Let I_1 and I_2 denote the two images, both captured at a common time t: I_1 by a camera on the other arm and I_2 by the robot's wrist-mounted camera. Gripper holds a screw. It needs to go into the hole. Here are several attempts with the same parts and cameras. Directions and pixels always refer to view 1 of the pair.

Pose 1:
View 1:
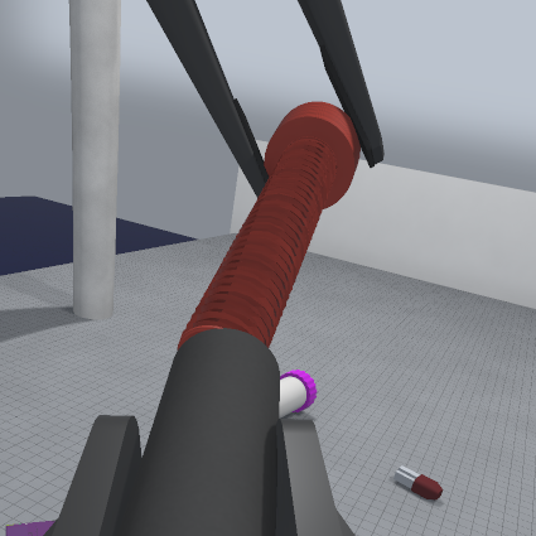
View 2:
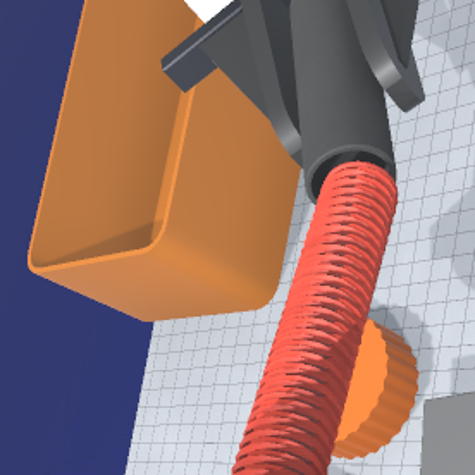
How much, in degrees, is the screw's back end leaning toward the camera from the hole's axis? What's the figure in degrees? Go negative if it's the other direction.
+13
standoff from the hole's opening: 4 mm

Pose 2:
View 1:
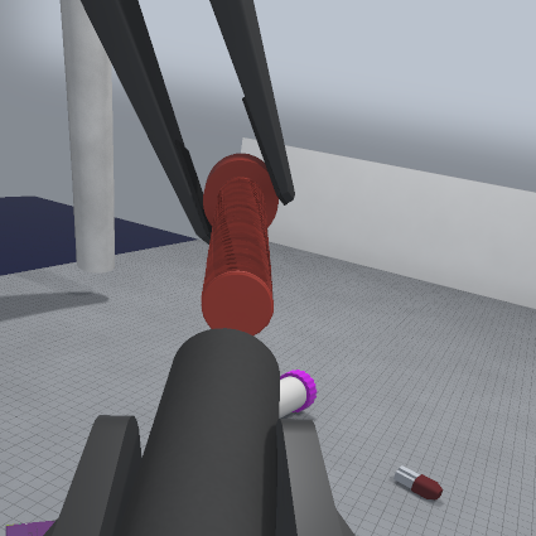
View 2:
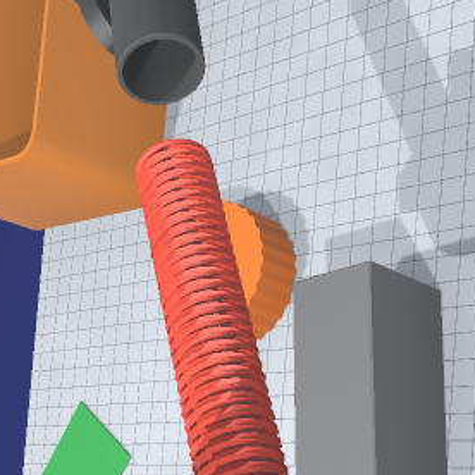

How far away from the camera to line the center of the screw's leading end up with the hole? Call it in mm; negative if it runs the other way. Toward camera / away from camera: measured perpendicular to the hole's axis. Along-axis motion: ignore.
0

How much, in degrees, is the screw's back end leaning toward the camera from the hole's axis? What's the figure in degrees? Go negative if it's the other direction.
-2
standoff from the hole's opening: 27 mm

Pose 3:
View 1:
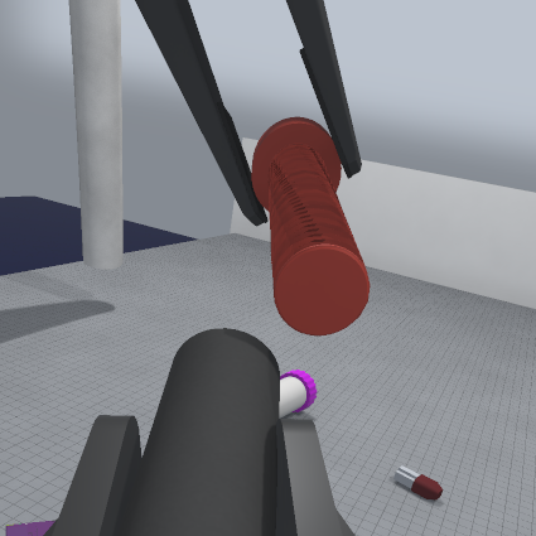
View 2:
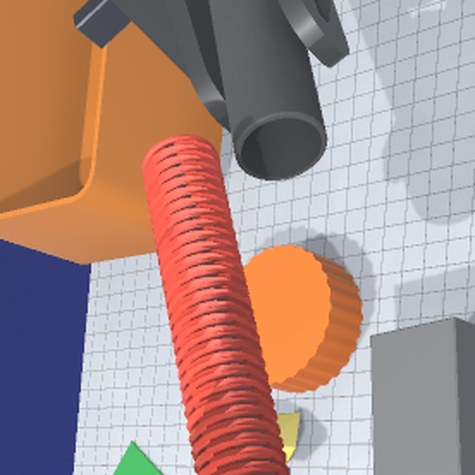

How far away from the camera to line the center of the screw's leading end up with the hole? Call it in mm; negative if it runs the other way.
+15

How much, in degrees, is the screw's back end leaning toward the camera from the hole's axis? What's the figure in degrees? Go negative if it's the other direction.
-1
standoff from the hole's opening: 3 mm
